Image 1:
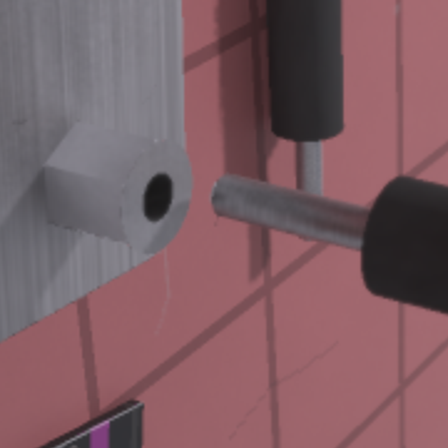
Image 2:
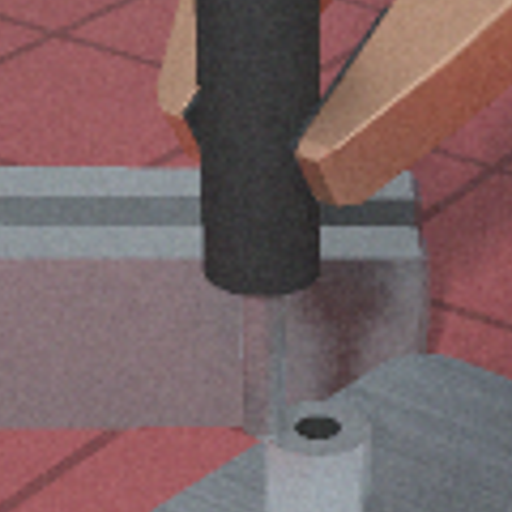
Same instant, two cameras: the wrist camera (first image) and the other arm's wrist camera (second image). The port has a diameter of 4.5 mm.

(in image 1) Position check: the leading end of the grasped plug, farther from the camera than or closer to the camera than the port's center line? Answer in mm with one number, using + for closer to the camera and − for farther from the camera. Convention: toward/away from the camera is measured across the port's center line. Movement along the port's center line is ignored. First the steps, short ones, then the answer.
Image 1: tip at [219, 193], port at [157, 197]
Image 2: tip at [265, 432], port at [318, 428]
Let g be the gap along the axis, d the offset away from image 1's camera, and s the offset downward in image 1
s ≈ -1.7 mm
In image 1 it looks 5.3 mm out along the axis: 0.83 g + 0.56 d = 5.3
In image 2 it looks -5.0 mm across the axis (right is positive): -0.91 d - 0.42 s = -5.0
Solving: g = 2.1 mm, d = 6.3 mm
Answer: -6.3
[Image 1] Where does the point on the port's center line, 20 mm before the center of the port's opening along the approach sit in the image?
[353, 246]
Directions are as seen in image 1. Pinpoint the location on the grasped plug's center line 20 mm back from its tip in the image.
[411, 241]
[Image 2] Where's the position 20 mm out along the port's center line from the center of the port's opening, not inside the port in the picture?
[317, 250]
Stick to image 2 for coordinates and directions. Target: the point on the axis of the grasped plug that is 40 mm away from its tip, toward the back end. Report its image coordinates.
[258, 51]
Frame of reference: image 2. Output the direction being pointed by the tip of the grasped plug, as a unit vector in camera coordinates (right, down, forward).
[-0.12, 0.85, 0.52]
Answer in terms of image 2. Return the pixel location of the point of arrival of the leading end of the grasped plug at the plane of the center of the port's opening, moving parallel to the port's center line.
[265, 450]
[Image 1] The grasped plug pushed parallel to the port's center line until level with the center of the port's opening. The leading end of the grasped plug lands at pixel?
[200, 188]
